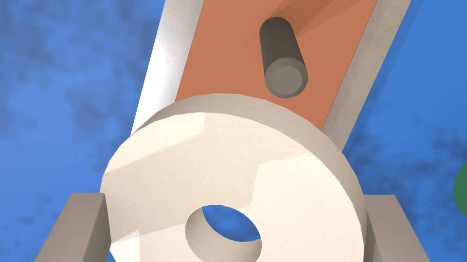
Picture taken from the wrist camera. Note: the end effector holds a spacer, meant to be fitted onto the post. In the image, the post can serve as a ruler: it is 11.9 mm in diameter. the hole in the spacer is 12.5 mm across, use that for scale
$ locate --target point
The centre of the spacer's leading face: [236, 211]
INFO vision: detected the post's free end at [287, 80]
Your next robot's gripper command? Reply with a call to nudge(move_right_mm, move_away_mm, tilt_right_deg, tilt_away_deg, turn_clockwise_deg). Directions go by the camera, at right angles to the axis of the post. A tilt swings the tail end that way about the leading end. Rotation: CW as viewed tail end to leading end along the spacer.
nudge(13.3, 0.4, 16, 2, 0)
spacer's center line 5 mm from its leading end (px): [228, 228]
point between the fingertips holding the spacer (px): [233, 218]
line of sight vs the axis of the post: 21 degrees
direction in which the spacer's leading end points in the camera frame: [0.28, -0.42, 0.86]
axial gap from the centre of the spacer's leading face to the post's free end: 61 mm
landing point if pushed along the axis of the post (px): [238, 84]
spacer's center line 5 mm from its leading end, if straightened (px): [236, 228]
